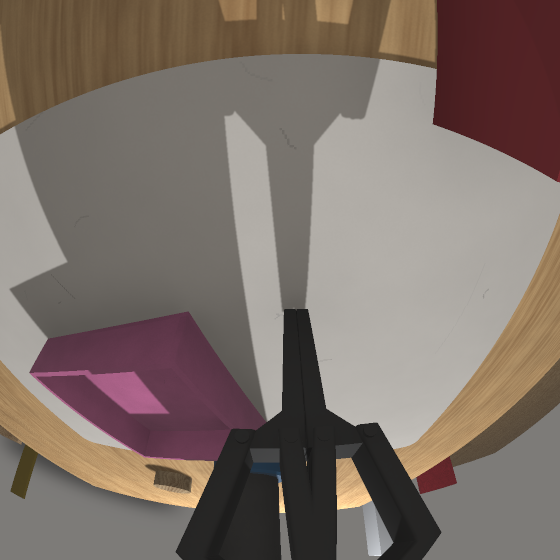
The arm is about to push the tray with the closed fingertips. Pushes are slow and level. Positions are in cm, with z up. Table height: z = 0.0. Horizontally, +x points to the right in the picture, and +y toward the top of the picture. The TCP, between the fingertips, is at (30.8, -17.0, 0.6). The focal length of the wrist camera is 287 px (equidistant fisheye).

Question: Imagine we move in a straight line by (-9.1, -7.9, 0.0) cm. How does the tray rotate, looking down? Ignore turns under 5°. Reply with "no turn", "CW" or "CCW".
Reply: no turn

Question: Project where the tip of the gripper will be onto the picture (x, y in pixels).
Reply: (162, 397)

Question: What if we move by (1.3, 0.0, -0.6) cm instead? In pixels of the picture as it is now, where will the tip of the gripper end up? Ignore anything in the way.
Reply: (321, 312)

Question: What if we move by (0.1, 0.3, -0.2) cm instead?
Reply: (297, 314)

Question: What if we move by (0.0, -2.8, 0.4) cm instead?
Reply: (293, 363)

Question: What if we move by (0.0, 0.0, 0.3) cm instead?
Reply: (295, 326)

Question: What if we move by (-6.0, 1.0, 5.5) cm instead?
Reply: (129, 414)
